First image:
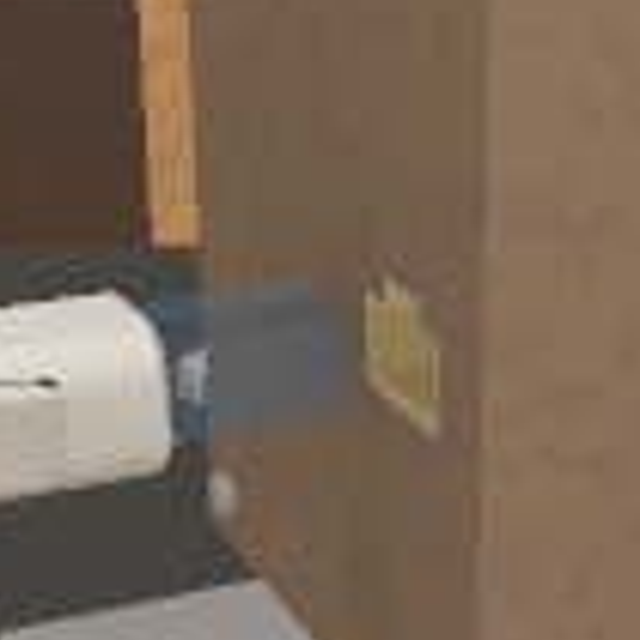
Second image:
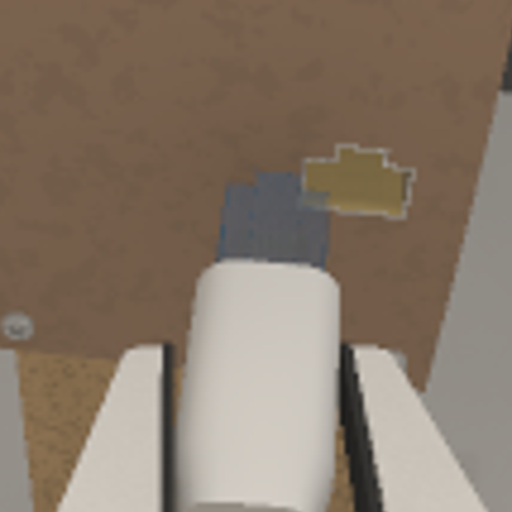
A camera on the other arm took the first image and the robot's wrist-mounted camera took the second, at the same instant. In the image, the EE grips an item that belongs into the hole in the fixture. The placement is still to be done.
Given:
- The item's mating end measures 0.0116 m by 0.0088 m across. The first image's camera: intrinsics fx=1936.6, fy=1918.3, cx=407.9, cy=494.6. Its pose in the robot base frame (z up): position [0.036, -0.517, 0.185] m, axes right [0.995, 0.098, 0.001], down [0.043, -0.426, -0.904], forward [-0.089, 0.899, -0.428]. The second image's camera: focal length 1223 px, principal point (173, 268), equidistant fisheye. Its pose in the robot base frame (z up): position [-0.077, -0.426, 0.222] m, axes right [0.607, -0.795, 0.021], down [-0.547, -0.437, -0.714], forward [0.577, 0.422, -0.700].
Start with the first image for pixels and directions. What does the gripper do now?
Move the item 2 mm down in the image and 9 mm toward the camera. Then slide it straight in.
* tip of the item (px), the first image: (321, 351)
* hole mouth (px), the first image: (400, 362)
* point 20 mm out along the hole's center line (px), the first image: (150, 404)
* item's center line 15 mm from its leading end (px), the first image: (141, 380)
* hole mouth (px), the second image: (356, 188)
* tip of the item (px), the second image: (276, 207)
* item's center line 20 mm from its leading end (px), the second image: (265, 335)
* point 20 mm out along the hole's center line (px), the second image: (353, 312)
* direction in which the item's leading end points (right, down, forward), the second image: [0.12, -0.69, 0.71]
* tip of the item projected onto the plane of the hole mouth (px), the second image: (277, 191)
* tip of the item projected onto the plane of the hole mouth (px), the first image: (353, 345)
